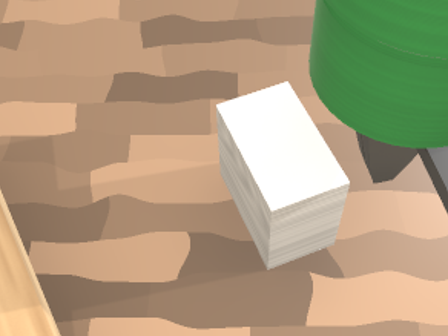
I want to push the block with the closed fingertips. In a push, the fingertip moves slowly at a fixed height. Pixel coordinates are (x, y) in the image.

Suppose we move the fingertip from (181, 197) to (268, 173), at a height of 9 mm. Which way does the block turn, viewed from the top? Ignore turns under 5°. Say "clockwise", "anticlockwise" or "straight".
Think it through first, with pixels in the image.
In the image, it goes mostly right.
The center of mass is at (277, 177). Projected to the push's height, it's at (276, 197).
The push's line passes above the center of mass.
Pushing right, above the center of mass, turns it clockwise.
Answer: clockwise
